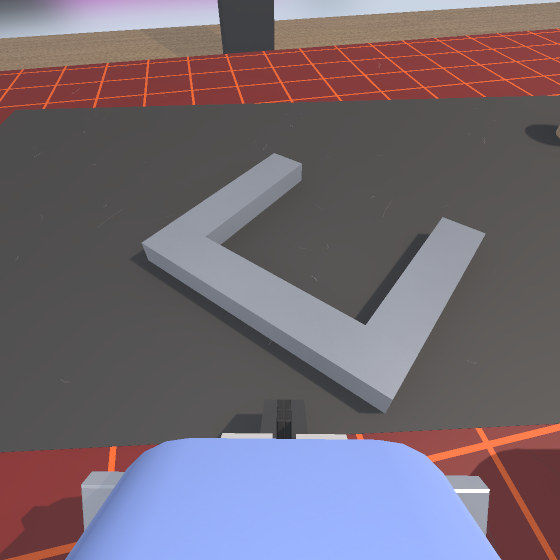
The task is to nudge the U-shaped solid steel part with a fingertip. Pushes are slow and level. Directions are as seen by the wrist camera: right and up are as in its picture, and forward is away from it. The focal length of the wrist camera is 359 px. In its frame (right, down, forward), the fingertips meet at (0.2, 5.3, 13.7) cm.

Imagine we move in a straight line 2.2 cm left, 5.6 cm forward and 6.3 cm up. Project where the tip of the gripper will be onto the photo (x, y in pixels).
(242, 262)

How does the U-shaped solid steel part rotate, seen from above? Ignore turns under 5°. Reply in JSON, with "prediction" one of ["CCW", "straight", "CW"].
{"prediction": "CW"}
